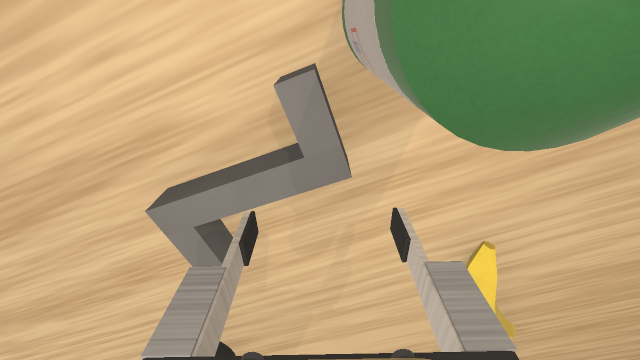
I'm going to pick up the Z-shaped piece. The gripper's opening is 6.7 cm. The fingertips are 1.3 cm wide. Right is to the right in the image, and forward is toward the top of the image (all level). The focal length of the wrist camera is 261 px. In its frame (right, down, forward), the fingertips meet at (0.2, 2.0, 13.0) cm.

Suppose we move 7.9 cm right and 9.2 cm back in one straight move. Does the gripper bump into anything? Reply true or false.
false
